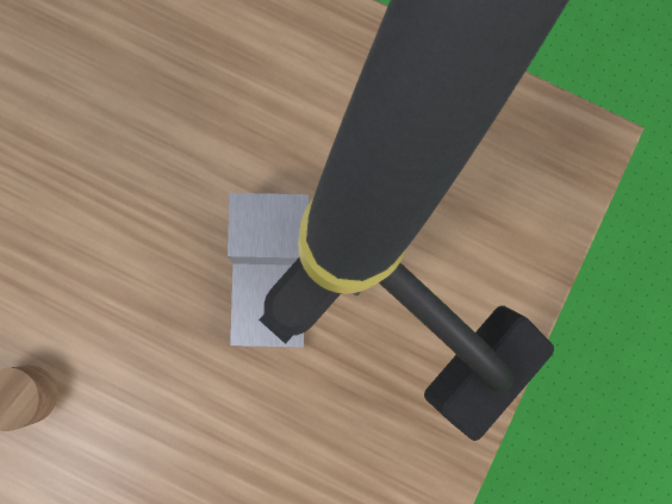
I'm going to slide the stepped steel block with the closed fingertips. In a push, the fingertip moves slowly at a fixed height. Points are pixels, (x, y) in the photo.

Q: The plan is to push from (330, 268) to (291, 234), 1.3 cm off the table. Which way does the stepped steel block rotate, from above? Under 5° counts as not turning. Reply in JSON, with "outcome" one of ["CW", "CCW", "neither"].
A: {"outcome": "CCW"}
